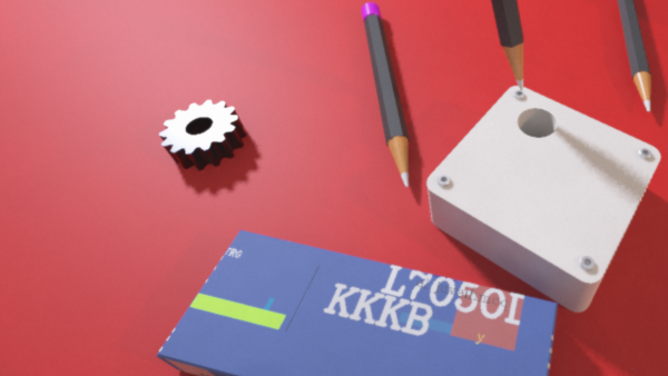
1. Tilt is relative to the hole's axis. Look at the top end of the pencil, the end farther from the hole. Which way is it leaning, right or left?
Left
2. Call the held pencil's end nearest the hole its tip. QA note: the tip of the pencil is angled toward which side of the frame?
Right
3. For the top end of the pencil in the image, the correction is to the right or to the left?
right
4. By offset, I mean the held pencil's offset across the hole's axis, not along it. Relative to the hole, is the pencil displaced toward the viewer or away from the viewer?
Away from the viewer
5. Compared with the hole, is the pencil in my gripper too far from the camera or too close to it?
It's too far from the camera.
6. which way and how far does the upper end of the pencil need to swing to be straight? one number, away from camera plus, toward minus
-7°
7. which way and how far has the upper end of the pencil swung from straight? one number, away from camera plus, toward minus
+7°
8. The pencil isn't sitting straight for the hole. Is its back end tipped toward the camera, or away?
Away
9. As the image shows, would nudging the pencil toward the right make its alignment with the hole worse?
No
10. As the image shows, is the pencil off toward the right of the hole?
No
